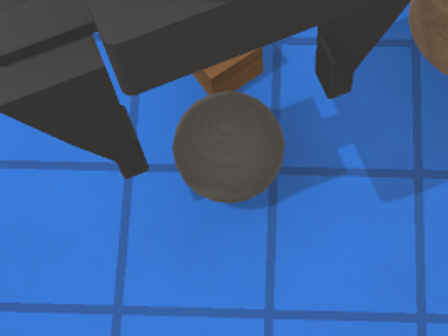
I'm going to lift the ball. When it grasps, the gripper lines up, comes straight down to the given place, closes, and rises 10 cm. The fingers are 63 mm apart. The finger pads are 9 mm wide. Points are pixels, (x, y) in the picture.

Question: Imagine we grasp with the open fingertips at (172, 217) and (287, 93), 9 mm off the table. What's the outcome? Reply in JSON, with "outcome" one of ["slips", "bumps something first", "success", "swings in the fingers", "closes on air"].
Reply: {"outcome": "success"}
